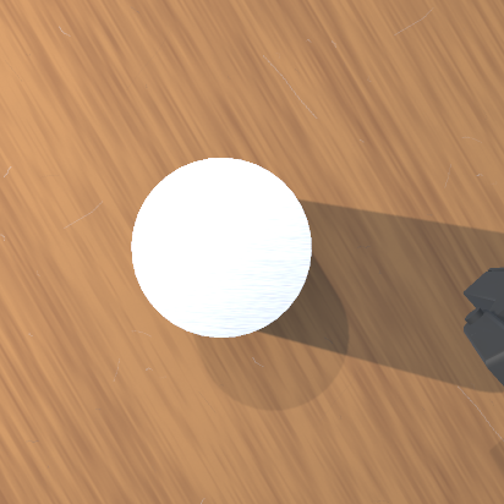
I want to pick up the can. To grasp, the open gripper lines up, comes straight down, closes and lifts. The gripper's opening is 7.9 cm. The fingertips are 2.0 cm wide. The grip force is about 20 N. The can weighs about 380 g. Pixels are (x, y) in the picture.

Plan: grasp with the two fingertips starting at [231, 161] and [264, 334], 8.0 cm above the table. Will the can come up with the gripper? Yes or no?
Yes
